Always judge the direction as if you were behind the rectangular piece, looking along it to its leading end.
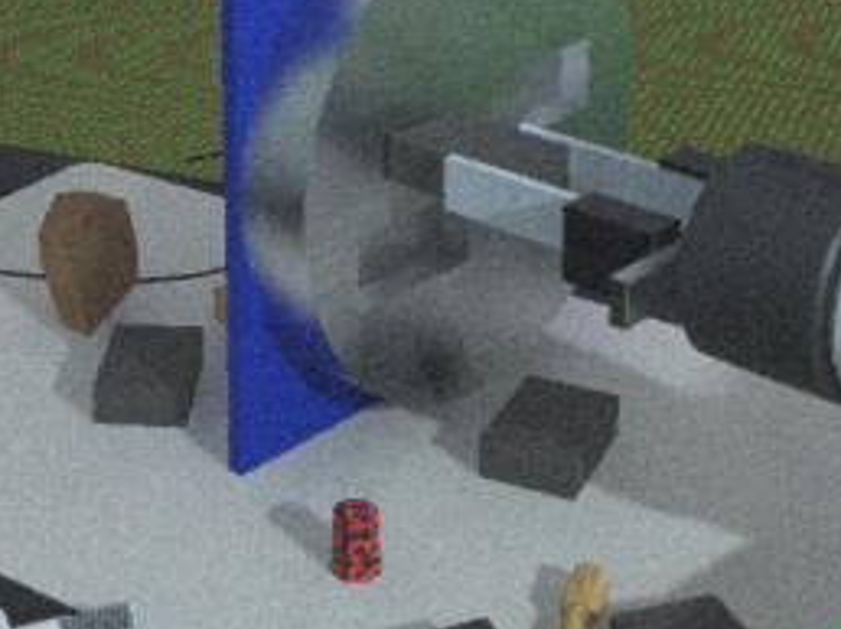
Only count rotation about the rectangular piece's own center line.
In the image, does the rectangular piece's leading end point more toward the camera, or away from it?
away
